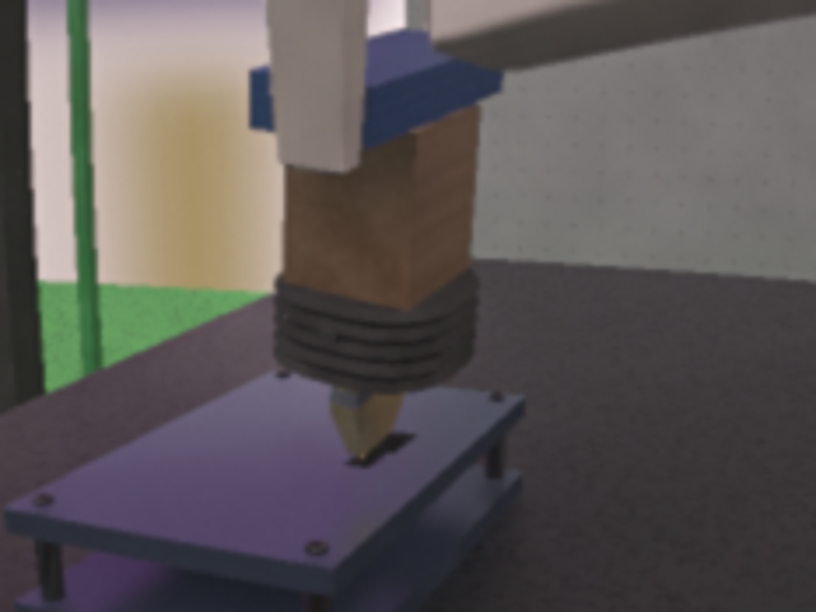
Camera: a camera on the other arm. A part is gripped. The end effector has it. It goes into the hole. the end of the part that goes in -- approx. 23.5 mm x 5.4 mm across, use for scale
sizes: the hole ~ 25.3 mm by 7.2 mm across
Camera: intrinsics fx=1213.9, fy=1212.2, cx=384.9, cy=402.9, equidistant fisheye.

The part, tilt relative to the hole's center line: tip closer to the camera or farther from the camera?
farther
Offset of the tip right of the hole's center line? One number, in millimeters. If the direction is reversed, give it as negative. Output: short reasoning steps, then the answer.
Tip at (370, 441), hole at (382, 449)
Gap along the axis ≈ 8.0 mm
Pushed straight in, it lands at (371, 480)
Its miss has a component of 11.2 px left
Scale that way ≈ 4.96 px/mm
Offset = 11.2 / 4.96 = 2.3 mm
Answer: -2.3
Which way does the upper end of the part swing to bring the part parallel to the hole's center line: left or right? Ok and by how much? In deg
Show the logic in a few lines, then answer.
Tip at (370, 441)
50 mm back along its center line: (382, 190)
If it were straight, that would be at (369, 180)
The difference has a component of 12.5 px right
At about 5.59 px/mm, that's 12.5 / 5.59 = 2.2 mm
Its upper end leans asin(2.2 / 50) = 3° that way, so its tip points left
Answer: left, 3 degrees
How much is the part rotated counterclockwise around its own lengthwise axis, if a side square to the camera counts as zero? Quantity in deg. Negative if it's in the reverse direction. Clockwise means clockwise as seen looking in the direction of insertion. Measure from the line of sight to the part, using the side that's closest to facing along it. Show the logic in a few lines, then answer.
Across its tip, its midline runs from (364, 439) to (377, 443)
Square to the camera, that would run from (363, 441) to (378, 441)
So it's rolled about 27° clockwise
Answer: -27
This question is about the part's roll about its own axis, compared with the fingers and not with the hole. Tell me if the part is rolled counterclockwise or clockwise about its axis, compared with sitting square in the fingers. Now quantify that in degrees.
clockwise, 5 degrees
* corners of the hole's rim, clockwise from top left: (341, 465), (389, 430), (419, 434), (374, 469)
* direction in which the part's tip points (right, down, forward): [-0.04, 0.89, 0.45]
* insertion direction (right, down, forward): [0.00, 0.96, 0.27]
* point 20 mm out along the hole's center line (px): (381, 356)
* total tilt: 11 degrees
